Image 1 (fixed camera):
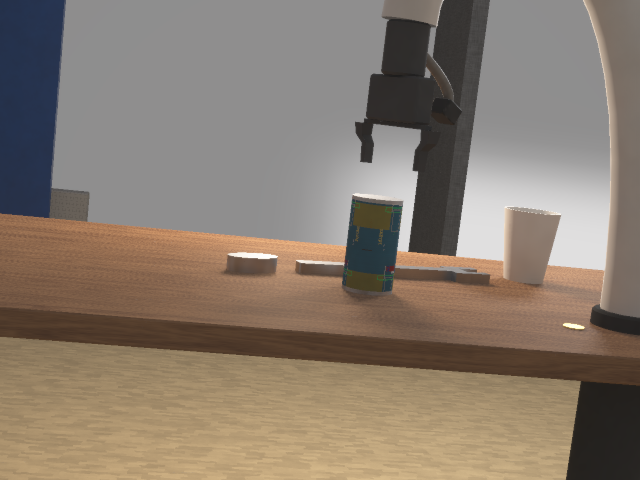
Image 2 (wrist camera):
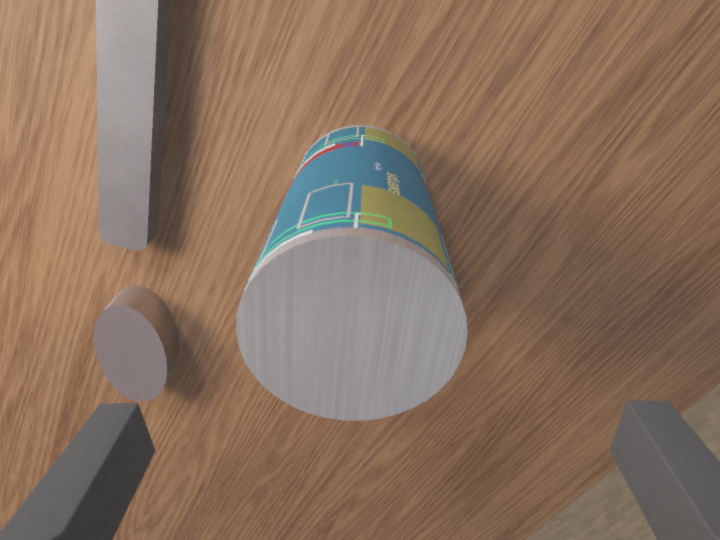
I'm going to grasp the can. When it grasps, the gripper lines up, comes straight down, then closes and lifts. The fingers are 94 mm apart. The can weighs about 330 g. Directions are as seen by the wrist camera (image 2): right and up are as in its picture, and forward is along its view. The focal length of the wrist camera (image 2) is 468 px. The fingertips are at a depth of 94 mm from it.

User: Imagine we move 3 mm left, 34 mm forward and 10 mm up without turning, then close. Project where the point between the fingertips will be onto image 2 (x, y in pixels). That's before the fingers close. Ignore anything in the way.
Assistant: (362, 348)

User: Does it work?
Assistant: No
